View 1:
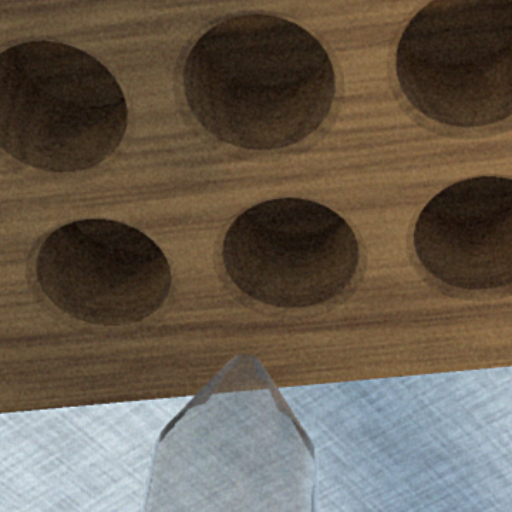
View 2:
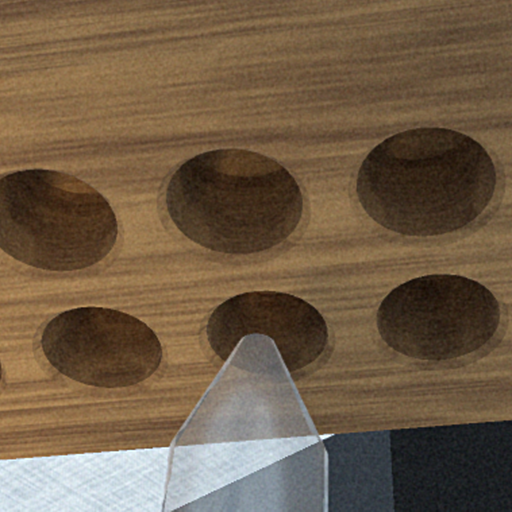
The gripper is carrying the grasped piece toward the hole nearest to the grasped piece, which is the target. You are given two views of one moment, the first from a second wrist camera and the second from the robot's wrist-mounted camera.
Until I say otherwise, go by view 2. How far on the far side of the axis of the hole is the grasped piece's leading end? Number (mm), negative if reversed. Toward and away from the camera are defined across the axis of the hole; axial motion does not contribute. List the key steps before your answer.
View 2: tip at [257, 344], hole at [233, 209]
View 1: tip at [245, 369], hole at [290, 259]
Let g be the gap along the axis, d the offset away from view 2's camera, and s the offset to the right in view 2
s ≈ 4.9 mm
In view 2 it looks 16.5 mm out along the axis: 0.64 g + 0.77 d - 0.02 s = 16.5
In view 1 it looks 13.5 mm out along the axis: 0.6 g - 0.8 d - 0.06 s = 13.5
Solving: g = 24.5 mm, d = 1.2 mm
So: 1.2
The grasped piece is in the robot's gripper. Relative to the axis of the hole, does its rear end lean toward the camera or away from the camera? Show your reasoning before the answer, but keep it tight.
Tip at [257, 344]
20 mm back along its center line: [246, 489]
If it were straight, that would be at [245, 482]
The difference has a component of 7.8 px away from the camera
At about 5.39 px/mm, that's 7.8 / 5.39 = 1.4 mm
Its rear end leans asin(1.4 / 20) = 4° that way, so its tip points toward the camera
So: Away
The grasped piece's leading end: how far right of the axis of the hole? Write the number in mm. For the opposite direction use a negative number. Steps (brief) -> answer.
Tip at [257, 344], hole at [233, 209]
Gap along the axis ≈ 24.5 mm
Pushed straight in, it lands at [267, 218]
Its miss has a component of 34.3 px right
Scale that way ≈ 6.94 px/mm
Offset = 34.3 / 6.94 = 4.9 mm
So: 4.9
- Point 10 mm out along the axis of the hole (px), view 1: [288, 304]
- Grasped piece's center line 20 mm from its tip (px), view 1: [232, 491]
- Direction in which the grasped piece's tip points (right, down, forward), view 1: [0.01, -0.47, 0.88]
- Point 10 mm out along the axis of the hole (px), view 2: [228, 255]
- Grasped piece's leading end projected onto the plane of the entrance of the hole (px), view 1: [256, 249]
